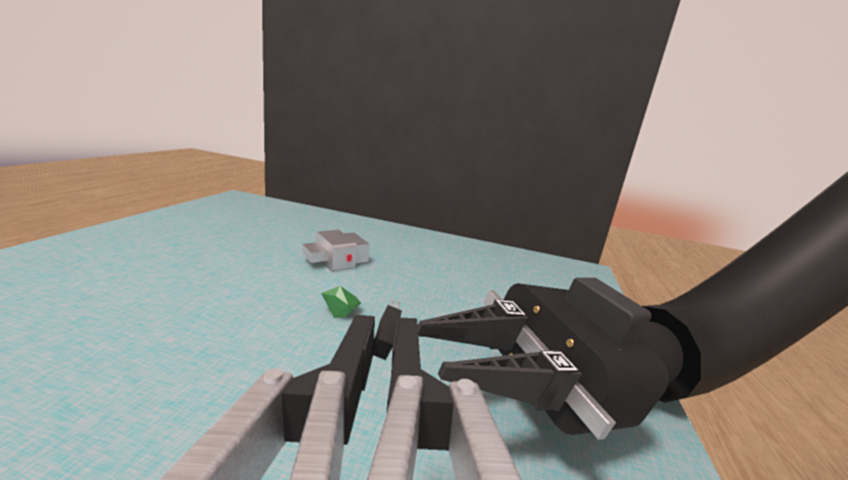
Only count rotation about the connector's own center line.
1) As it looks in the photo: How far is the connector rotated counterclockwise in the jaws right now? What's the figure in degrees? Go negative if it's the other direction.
-20.6

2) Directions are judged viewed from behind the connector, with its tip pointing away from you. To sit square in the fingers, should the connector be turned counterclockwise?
yes

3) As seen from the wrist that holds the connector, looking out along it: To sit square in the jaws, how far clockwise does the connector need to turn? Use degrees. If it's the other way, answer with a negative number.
-20.6
